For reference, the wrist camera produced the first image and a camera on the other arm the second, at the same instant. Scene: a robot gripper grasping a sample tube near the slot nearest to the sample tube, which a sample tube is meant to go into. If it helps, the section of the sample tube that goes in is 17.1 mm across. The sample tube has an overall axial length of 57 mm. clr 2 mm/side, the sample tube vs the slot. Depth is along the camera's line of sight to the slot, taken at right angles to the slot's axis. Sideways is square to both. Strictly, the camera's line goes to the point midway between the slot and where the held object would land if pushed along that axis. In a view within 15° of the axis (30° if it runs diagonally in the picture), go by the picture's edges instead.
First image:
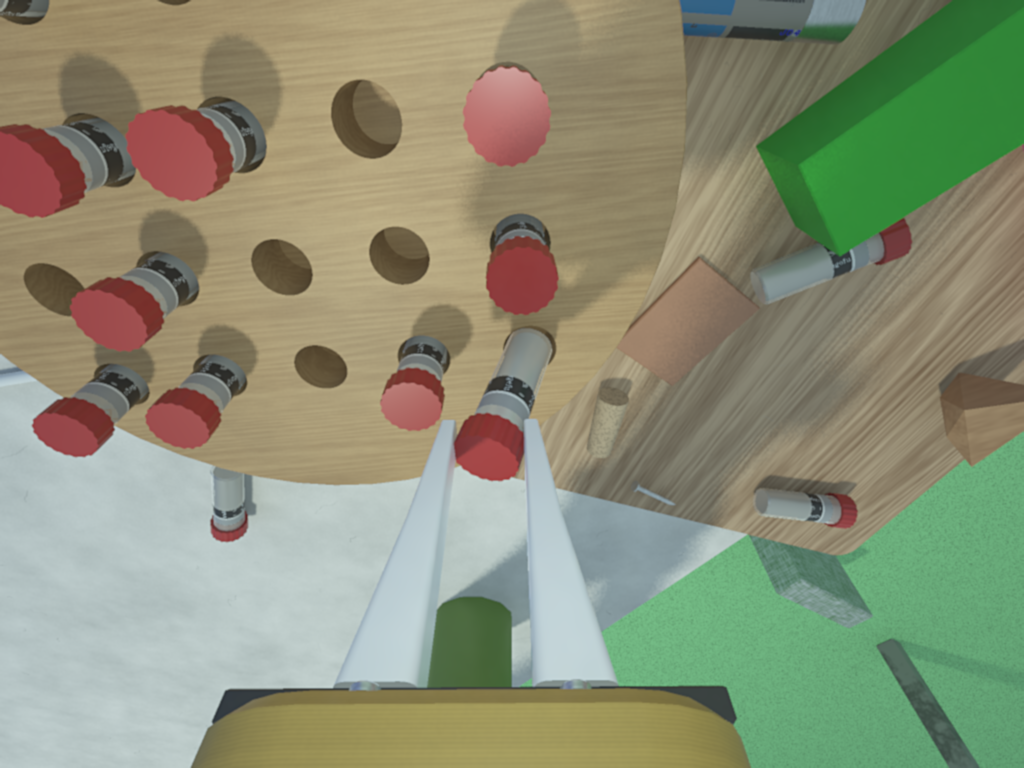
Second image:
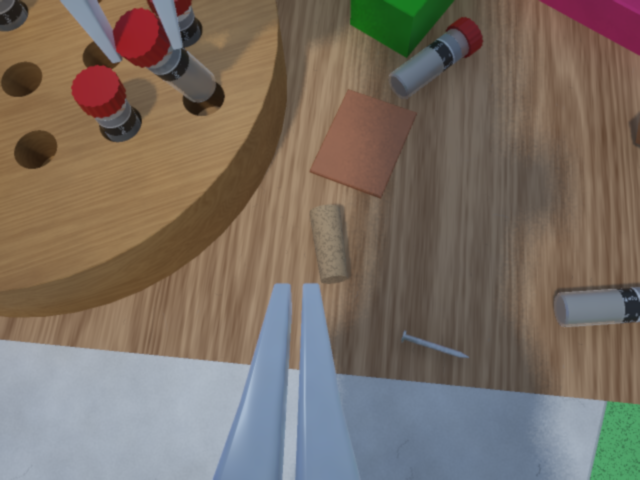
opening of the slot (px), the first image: (529, 349)
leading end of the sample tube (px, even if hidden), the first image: (530, 345)
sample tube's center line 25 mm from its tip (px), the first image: (512, 389)
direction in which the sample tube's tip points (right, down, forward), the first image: [0.27, -0.67, 0.70]
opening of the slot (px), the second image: (203, 97)
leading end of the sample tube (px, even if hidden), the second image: (200, 86)
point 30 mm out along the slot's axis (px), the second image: (188, 60)
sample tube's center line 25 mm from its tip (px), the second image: (175, 65)
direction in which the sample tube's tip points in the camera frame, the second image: [0.27, 0.12, 0.96]
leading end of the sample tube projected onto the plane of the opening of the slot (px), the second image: (202, 90)
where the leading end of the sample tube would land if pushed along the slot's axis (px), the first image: (530, 340)
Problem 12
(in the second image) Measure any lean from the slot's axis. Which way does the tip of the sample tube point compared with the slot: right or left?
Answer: Right
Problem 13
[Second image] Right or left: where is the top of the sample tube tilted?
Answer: left
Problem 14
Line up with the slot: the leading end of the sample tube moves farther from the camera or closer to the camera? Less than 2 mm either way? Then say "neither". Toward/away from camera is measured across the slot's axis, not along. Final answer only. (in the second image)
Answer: closer
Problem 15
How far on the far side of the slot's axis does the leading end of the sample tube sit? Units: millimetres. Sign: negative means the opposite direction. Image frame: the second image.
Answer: 4.1
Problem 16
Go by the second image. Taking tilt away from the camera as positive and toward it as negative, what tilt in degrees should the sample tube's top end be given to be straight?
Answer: +6°
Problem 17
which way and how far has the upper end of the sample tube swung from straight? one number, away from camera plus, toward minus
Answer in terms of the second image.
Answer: -6°
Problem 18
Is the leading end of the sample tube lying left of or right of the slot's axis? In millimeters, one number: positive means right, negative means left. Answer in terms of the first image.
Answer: 0.4
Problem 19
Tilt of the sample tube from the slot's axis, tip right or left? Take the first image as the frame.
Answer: right
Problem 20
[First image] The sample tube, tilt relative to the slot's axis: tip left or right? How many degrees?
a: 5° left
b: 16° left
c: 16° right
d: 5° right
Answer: c
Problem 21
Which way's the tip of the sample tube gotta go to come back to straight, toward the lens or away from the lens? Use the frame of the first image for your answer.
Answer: Away
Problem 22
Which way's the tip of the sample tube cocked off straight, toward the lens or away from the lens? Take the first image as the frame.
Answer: Toward
